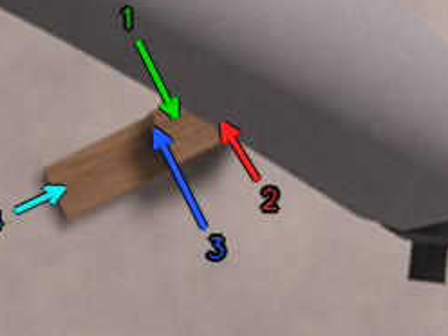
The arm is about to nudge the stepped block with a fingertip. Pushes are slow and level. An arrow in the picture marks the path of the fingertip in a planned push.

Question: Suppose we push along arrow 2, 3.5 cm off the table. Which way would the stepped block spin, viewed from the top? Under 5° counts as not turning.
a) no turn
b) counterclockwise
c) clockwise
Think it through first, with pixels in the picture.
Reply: The push goes from (256, 178) to (223, 125).
In the picture, it goes mostly up.
The center of mass is at (174, 134). Projected to the push's height, it's at (177, 131).
The push's line passes right of the center of mass.
Pushing up, right of the center of mass, turns it counterclockwise.
Answer: b
